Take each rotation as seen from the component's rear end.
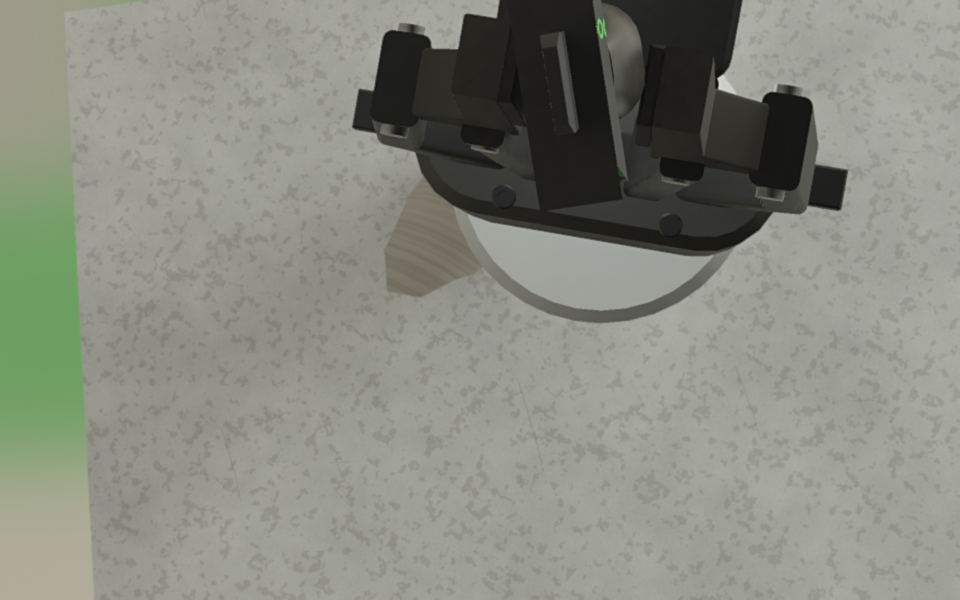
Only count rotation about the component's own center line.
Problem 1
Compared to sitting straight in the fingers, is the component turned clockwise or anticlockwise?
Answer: clockwise
